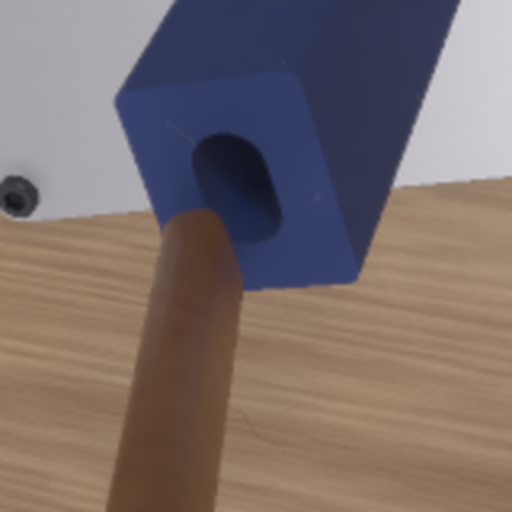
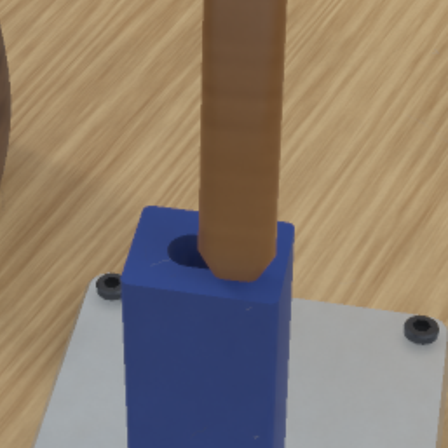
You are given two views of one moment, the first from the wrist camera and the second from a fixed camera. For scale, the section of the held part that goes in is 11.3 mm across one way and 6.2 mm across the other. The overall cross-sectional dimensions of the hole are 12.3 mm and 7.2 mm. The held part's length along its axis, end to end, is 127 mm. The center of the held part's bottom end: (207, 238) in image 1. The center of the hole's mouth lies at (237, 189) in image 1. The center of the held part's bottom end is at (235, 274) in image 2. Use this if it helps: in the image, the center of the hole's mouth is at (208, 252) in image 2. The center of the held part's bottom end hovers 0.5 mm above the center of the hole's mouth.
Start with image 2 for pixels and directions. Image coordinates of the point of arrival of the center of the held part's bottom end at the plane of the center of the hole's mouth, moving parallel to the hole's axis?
(235, 276)
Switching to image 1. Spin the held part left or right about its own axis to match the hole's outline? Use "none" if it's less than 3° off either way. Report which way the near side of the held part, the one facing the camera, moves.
none
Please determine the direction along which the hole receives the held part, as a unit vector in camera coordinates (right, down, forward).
[0.33, -0.59, 0.74]
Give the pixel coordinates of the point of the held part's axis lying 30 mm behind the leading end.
(173, 437)
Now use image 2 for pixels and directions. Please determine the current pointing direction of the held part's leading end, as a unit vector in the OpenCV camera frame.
[0.06, 0.90, 0.44]
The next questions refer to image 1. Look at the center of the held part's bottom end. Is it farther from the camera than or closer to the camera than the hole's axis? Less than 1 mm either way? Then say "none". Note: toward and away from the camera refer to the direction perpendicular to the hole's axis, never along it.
Farther
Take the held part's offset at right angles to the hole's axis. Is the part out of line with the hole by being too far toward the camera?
No
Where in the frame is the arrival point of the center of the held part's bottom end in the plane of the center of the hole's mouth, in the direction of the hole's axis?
(208, 235)
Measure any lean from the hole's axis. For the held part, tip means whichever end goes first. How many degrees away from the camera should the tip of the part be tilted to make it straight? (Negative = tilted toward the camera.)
-8°
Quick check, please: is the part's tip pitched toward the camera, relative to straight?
No
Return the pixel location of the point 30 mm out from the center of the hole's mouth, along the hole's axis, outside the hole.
(135, 399)
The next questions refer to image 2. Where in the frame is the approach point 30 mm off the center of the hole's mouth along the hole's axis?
(208, 92)
